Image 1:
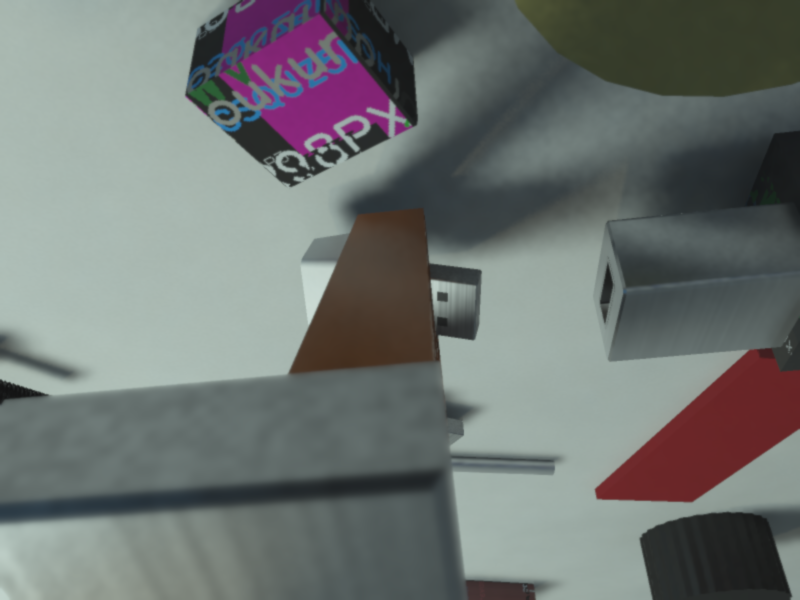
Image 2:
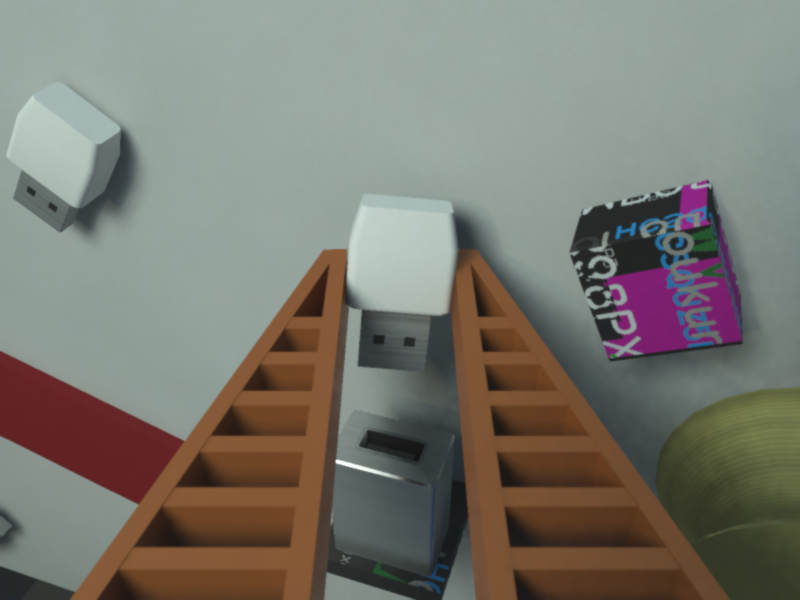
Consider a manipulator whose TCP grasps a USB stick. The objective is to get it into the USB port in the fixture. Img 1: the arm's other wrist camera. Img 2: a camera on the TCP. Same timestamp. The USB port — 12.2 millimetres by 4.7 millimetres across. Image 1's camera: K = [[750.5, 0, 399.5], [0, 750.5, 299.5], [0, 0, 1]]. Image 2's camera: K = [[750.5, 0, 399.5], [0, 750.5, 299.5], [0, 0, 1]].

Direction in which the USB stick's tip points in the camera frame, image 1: [0.97, 0.13, -0.22]
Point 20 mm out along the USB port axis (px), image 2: [391, 369]
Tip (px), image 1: [478, 305]
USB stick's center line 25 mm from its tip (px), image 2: [404, 229]
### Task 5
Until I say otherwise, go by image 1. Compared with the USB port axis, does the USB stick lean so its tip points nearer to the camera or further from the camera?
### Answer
Nearer
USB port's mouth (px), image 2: [392, 445]
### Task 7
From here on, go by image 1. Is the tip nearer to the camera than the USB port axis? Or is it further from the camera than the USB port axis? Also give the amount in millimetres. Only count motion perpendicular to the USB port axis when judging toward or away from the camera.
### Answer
0.0 mm
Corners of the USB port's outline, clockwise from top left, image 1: [608, 260], [613, 284], [605, 325], [599, 302]
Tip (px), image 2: [391, 364]
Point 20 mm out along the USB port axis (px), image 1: [485, 305]
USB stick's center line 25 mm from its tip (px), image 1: [336, 286]
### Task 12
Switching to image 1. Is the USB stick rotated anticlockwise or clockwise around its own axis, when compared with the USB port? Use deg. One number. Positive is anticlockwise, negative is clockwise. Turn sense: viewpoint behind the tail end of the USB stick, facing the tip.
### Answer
18.6
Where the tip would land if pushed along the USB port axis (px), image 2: [392, 445]
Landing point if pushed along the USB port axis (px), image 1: [606, 293]
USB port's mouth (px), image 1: [606, 294]
